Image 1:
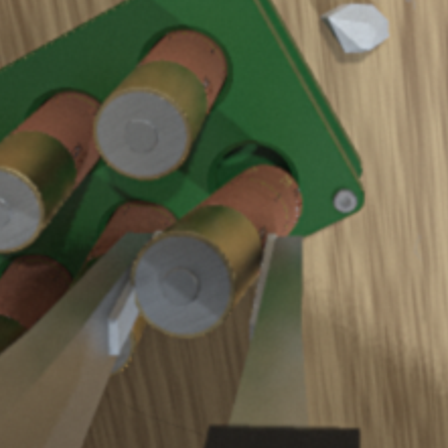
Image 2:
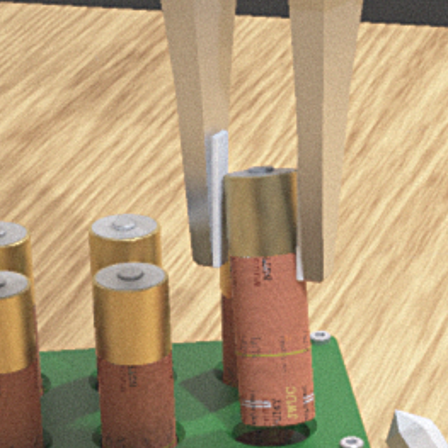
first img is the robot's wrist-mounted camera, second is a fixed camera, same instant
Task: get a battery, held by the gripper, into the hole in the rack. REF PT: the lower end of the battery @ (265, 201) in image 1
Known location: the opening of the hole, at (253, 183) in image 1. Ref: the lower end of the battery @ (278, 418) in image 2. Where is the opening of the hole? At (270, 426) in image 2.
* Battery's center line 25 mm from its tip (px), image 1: (242, 224)
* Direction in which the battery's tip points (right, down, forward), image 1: [0.15, -0.05, 0.99]
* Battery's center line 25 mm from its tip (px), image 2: (272, 332)
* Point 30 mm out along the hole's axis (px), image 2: (268, 330)
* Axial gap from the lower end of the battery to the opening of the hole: 4.6 mm
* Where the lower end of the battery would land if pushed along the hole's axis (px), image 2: (278, 433)
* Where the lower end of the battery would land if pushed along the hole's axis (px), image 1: (266, 194)
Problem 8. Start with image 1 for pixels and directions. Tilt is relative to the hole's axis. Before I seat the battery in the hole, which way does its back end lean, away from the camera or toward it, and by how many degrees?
Toward the camera, by 10 degrees.
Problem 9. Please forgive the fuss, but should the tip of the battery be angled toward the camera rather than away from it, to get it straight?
Yes
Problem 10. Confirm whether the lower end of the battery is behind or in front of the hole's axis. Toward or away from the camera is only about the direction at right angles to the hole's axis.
Behind
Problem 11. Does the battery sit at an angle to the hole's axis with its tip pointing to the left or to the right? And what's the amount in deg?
Right, 11 degrees
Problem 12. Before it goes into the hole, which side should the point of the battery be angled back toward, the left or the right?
It should be angled back toward the left.
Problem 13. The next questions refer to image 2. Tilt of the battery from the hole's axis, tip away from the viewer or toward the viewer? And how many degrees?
Toward, 15 degrees
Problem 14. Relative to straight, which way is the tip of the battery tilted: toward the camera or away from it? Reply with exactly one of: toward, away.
toward
